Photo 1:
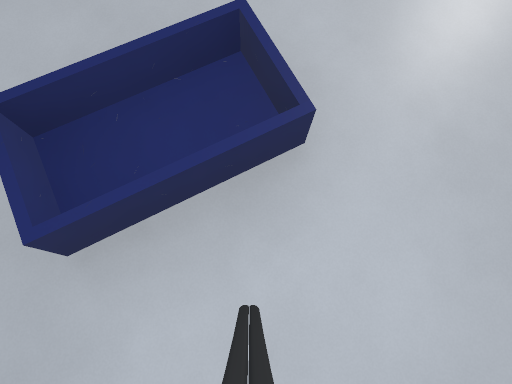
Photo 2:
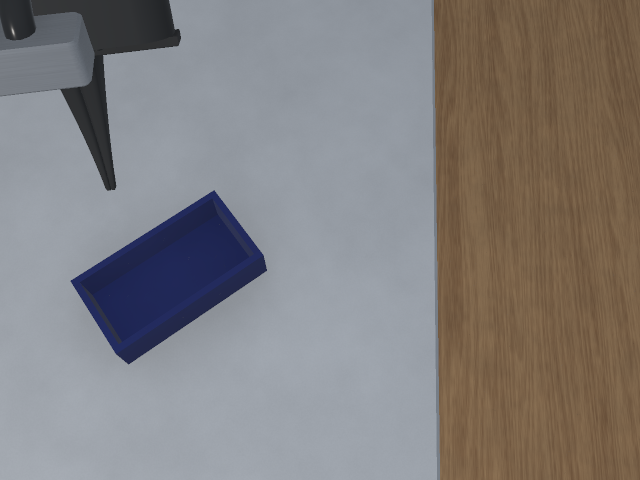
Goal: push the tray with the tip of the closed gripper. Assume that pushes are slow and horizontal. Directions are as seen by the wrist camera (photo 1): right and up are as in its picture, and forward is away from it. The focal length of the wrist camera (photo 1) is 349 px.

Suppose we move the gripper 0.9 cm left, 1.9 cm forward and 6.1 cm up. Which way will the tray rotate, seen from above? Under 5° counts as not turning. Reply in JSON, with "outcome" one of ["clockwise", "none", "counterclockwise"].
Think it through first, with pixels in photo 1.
The push goes from [249, 309] to [225, 126].
In photo 1, it goes mostly up.
The center of mass is at [159, 128]. Projected to the push's height, it's at [157, 124].
The push's line passes right of the center of mass.
Pushing up, right of the center of mass, turns it counterclockwise.
Answer: {"outcome": "counterclockwise"}

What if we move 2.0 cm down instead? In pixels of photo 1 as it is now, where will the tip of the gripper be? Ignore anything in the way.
[249, 373]

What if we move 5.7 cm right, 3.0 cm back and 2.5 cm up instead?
[498, 245]

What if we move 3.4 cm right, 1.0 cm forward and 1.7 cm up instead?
[351, 250]

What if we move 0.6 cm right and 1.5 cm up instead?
[266, 262]

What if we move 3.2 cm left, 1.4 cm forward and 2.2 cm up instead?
[157, 232]
